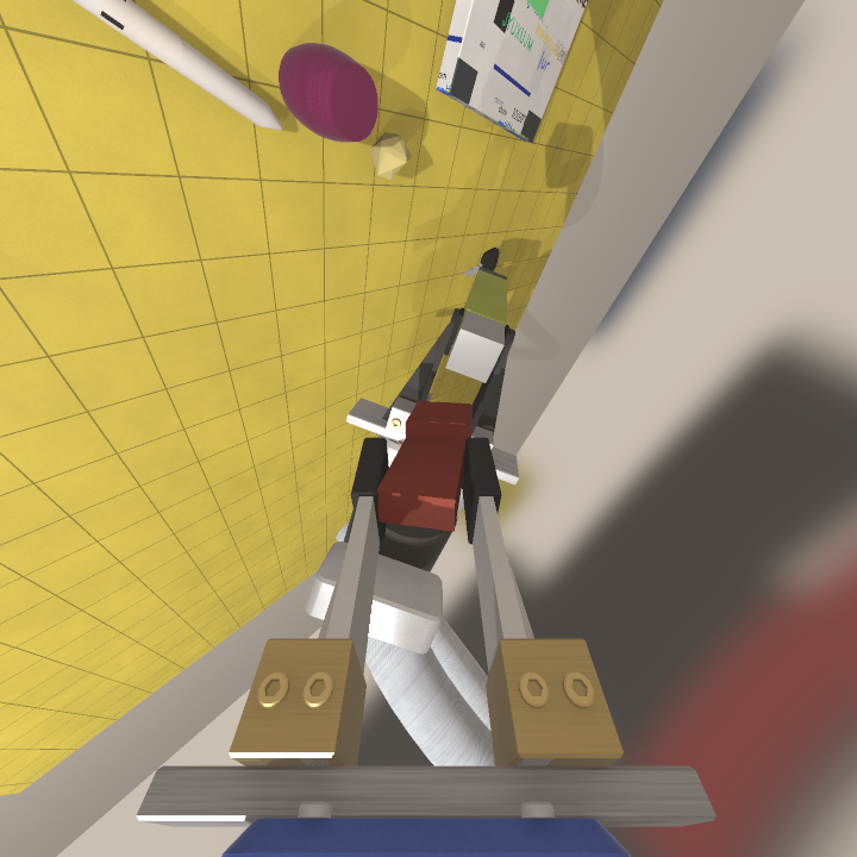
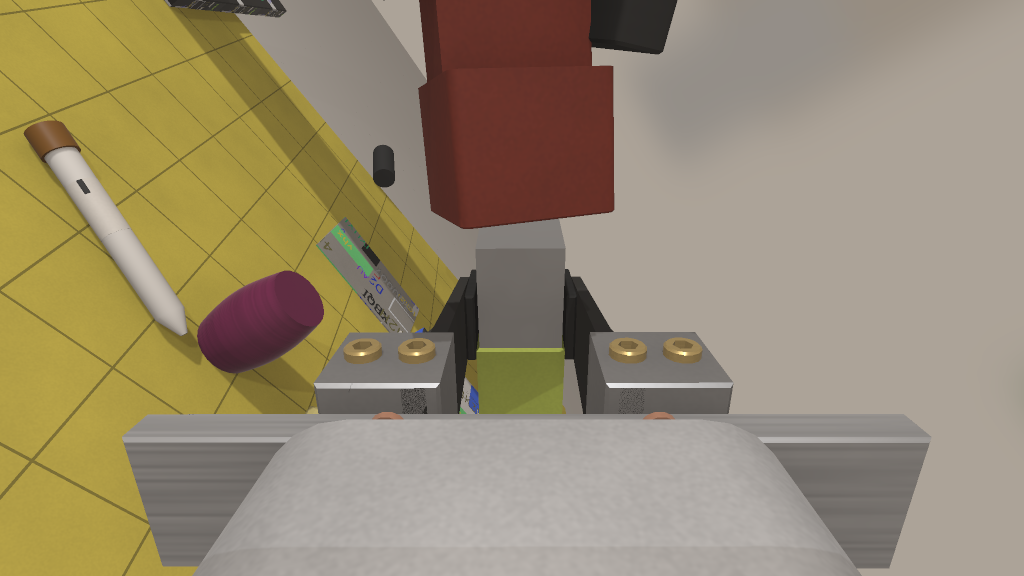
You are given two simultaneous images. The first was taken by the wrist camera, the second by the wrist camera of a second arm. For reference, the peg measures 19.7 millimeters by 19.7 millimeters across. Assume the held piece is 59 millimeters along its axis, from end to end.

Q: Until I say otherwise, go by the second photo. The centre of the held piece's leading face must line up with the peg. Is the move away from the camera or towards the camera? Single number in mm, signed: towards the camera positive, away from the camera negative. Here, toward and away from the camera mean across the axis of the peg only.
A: -30.5

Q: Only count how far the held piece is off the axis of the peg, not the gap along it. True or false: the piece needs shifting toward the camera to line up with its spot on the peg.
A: False

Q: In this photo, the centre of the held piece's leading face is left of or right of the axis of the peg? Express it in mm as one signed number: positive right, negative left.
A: -0.8

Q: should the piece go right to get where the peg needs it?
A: yes

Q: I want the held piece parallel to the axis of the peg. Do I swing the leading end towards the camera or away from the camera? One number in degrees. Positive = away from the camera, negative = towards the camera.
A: 10.0

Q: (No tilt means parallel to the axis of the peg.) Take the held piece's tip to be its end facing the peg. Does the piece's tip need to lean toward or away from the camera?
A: It needs to lean away from the camera.

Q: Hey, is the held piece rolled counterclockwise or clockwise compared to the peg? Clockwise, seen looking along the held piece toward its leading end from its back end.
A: Counterclockwise

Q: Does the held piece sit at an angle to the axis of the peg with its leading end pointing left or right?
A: Right
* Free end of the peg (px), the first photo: (473, 357)
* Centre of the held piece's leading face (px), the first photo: (444, 427)
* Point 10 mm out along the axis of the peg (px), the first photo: (471, 367)
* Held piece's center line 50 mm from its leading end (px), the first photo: (421, 494)
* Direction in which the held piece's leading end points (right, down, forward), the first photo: [0.19, -0.40, 0.90]
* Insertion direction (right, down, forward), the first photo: [0.20, -0.56, 0.80]
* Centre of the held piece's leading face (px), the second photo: (515, 211)
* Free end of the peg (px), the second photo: (520, 232)
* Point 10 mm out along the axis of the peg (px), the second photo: (520, 191)
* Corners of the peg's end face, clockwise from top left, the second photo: (480, 219), (559, 219), (565, 248), (475, 248)
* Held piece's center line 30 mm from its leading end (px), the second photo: (504, 15)
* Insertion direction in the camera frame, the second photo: [0.01, 0.90, 0.44]
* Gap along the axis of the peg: 15.1 mm
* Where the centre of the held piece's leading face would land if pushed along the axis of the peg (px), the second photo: (516, 291)
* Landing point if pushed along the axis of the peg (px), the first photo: (448, 409)
